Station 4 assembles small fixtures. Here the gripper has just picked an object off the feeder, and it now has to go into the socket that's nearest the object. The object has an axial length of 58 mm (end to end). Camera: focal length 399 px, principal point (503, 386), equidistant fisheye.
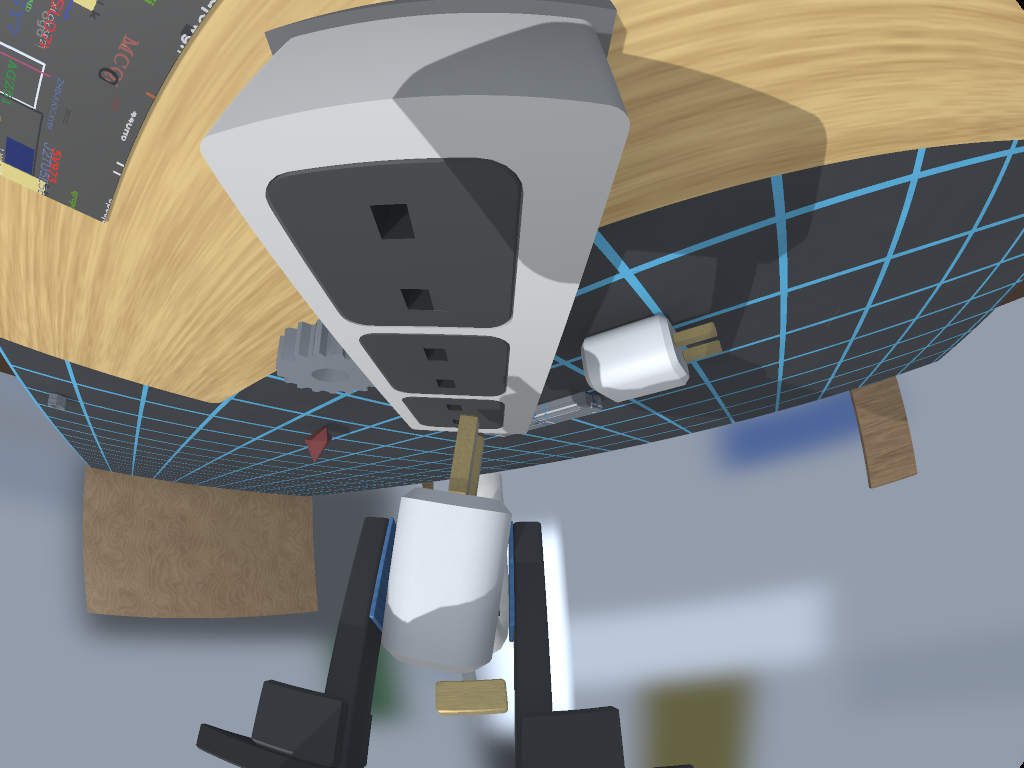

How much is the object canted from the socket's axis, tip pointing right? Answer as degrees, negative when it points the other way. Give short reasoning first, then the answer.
Tip at (474, 428)
50 mm back along its center line: (446, 617)
If it were straight, that would be at (466, 620)
The difference has a component of 19.6 px left
At about 4.0 px/mm, that's 19.6 / 4.0 = 4.9 mm
Its back end leans asin(4.9 / 50) = 6° that way, so its tip points right
Final answer: 6
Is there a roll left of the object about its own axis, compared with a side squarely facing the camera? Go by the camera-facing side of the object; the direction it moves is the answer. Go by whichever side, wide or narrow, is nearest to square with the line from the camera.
yes
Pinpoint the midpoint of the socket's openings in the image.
(441, 370)
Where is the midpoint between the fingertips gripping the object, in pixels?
(452, 533)
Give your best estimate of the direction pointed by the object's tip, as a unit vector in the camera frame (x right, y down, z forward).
[0.13, -0.94, 0.32]
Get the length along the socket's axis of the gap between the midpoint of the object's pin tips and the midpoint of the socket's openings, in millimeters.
15.7 mm
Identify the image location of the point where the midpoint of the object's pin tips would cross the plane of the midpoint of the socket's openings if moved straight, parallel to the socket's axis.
(477, 372)
